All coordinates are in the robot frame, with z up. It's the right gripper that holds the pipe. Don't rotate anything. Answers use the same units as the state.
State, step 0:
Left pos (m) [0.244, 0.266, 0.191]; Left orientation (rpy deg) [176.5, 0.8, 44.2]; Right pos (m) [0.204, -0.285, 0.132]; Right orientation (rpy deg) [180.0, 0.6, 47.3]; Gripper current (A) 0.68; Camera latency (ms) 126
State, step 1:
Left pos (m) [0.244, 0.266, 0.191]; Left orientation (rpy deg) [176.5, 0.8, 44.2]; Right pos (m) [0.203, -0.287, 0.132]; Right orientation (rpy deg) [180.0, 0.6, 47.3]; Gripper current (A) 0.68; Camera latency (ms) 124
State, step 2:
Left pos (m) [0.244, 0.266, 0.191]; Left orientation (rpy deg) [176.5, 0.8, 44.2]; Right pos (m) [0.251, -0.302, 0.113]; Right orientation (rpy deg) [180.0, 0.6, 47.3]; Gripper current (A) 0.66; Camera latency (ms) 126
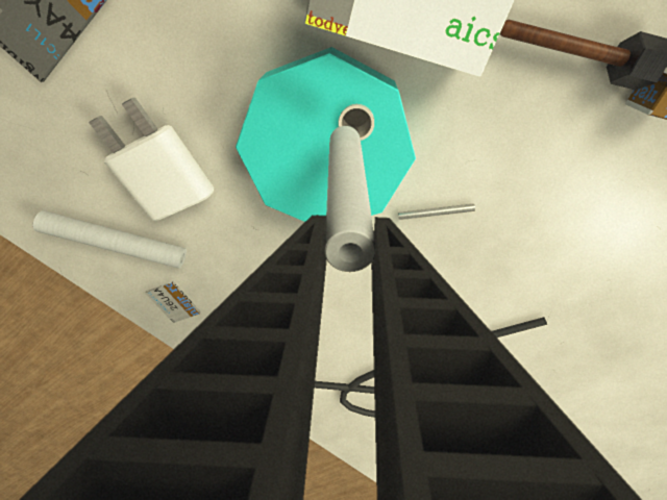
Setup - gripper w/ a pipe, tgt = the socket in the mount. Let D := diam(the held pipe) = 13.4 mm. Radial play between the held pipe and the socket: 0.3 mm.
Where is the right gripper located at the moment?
[0.251, -0.302, 0.113]
